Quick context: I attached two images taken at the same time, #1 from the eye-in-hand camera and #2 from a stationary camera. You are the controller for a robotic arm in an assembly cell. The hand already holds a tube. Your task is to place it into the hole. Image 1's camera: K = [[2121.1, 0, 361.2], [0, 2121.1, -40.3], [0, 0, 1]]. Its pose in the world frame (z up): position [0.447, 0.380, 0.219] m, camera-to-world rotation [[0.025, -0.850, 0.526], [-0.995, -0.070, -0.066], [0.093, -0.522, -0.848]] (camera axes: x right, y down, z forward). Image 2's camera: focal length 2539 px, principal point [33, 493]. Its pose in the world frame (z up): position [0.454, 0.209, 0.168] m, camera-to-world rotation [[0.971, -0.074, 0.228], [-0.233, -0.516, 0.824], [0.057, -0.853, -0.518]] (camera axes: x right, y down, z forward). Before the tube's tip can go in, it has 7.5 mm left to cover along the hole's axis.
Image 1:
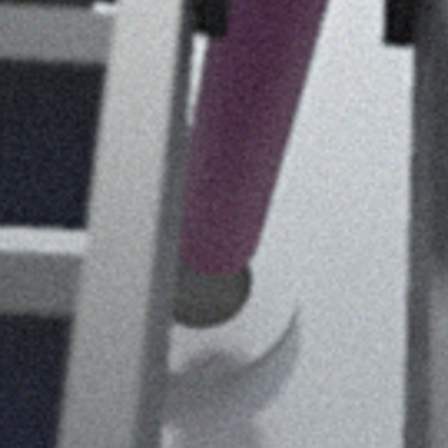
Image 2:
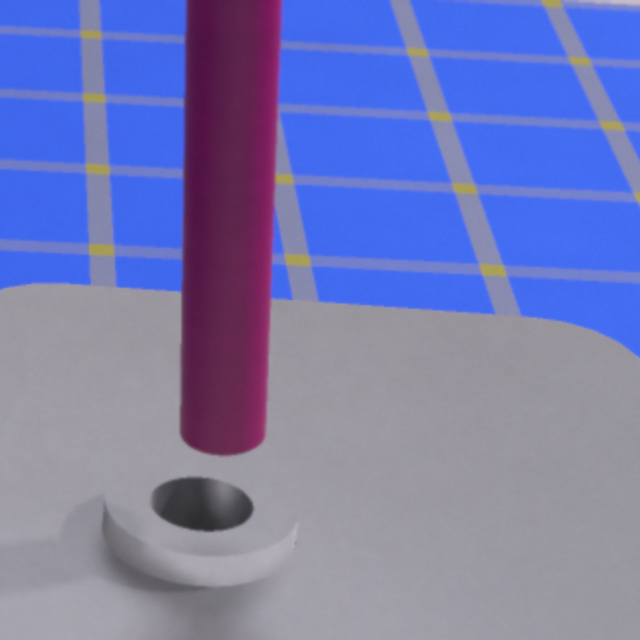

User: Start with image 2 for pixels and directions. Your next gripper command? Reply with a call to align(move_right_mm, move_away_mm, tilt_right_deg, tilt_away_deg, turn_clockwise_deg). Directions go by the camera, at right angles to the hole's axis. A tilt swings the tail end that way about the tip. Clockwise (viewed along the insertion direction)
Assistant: align(-1.1, 0.7, 4, 4, 0)
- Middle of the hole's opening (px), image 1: [200, 279]
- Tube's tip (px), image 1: [216, 233]
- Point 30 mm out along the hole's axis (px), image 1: [212, 108]
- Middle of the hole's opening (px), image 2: [201, 503]
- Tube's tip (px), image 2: [222, 431]
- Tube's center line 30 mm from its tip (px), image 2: [231, 98]
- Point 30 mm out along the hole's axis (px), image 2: [236, 174]
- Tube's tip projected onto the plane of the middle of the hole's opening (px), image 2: [214, 509]
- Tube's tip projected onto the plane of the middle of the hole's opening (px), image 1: [213, 271]
